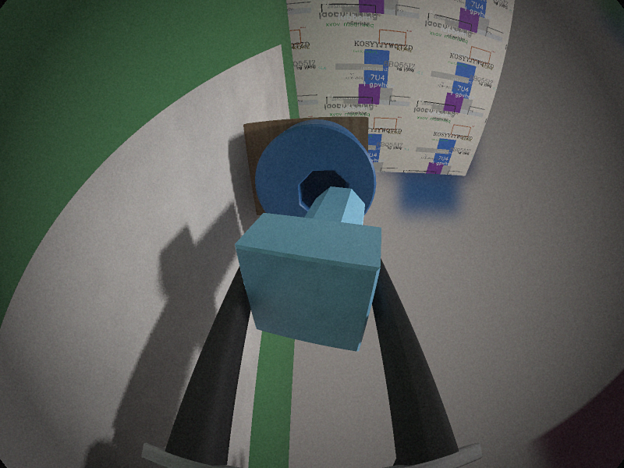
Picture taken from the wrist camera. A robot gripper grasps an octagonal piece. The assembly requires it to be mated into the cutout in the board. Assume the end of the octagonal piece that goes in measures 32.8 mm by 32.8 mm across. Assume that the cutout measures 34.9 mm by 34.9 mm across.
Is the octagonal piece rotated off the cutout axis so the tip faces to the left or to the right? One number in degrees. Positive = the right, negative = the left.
12
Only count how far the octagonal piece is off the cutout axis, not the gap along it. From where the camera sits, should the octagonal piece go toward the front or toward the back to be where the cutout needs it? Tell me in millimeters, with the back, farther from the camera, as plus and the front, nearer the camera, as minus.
-6.4 mm
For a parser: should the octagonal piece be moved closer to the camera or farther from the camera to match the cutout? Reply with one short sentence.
It should be moved closer to the camera.
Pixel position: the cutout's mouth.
(324, 194)
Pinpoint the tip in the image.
(339, 209)
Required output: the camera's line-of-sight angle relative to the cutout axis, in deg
22
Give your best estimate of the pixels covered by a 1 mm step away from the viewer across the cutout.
1.3
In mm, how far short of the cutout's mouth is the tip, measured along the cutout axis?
12.9 mm
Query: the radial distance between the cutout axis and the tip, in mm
12.2
